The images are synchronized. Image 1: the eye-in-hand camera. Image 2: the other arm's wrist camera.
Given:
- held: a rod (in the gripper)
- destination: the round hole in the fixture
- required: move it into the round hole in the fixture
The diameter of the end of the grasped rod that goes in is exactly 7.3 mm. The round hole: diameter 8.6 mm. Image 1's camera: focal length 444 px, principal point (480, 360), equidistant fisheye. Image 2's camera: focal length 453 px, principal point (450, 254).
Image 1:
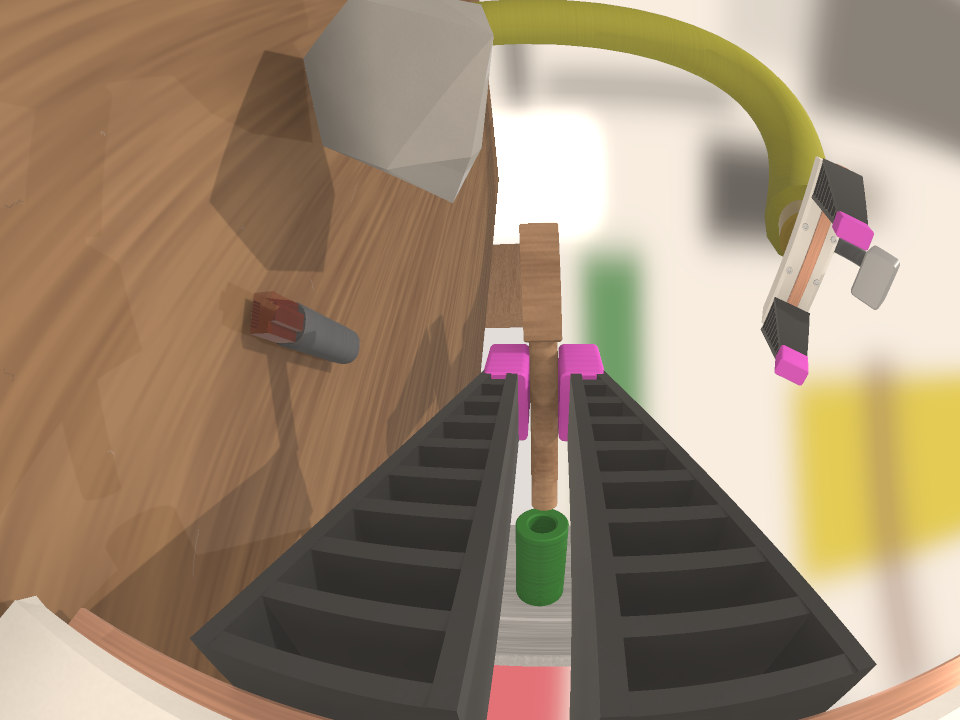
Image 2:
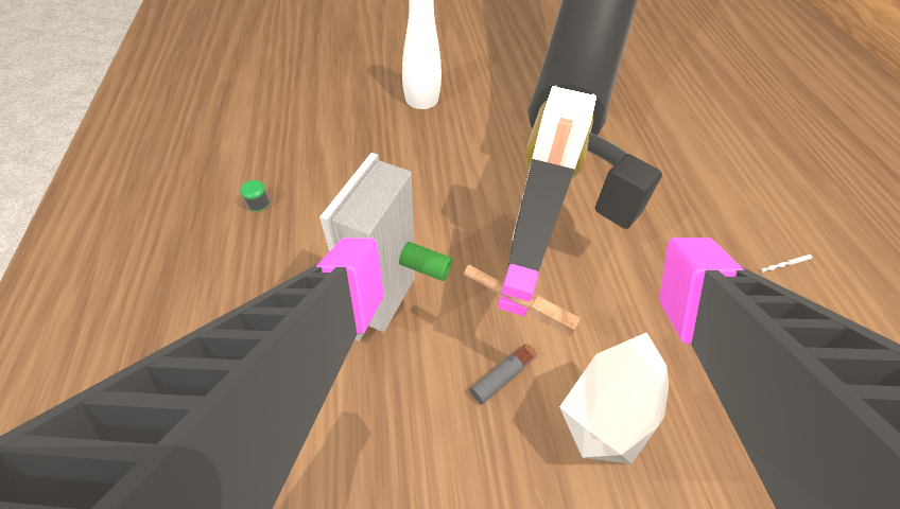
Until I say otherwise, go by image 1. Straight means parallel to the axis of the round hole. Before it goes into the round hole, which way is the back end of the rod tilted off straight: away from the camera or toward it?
The back end is tilted 8° away from the camera.
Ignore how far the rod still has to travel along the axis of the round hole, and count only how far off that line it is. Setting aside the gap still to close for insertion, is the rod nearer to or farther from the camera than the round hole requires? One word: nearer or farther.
nearer
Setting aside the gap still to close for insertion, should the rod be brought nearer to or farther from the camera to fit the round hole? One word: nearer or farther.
farther
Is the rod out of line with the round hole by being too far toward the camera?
Yes
